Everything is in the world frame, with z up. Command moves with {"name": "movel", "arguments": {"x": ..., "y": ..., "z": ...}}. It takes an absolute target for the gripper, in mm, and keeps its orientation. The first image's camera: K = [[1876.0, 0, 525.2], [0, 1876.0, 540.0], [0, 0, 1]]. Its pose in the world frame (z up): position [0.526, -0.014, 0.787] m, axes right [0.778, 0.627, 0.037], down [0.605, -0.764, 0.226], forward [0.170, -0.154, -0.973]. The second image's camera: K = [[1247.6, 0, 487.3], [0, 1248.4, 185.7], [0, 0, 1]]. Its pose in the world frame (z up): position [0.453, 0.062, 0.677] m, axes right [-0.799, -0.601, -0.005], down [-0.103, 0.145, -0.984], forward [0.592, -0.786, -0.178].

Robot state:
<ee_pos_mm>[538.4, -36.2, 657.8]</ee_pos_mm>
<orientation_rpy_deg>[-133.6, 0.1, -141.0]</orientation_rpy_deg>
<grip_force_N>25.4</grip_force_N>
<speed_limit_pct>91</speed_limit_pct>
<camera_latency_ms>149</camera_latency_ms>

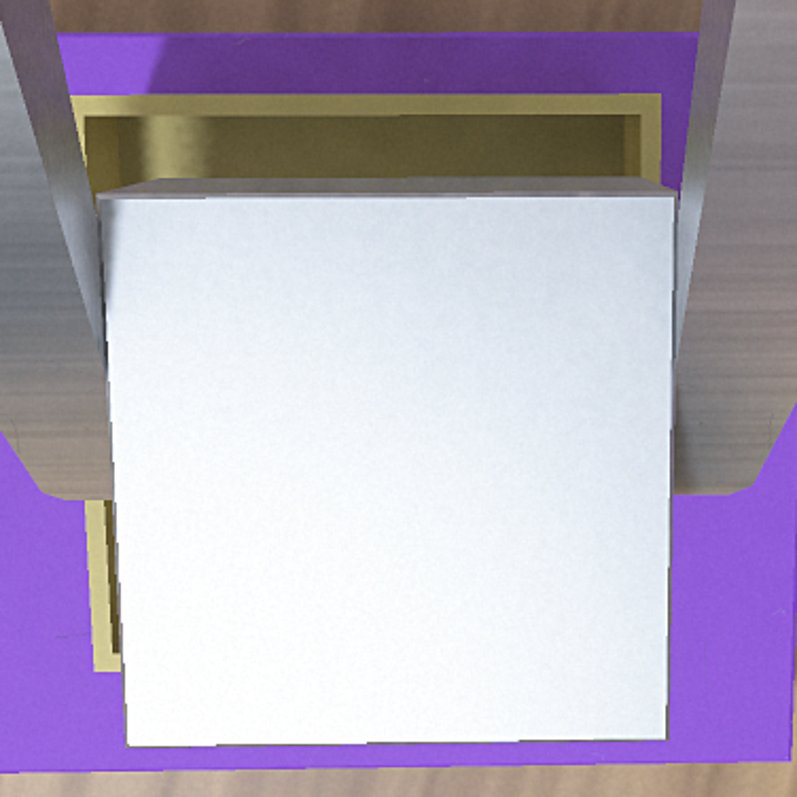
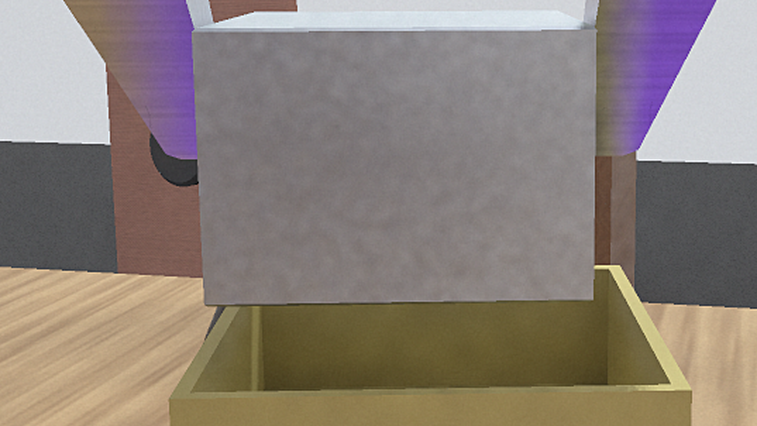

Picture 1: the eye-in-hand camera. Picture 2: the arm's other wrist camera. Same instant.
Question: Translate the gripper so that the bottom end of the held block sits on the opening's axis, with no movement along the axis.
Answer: {"name": "movel", "arguments": {"x": 535.6, "y": -37.4, "z": 657.8}}
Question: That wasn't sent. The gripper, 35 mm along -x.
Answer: {"name": "movel", "arguments": {"x": 503.4, "y": -36.2, "z": 657.8}}
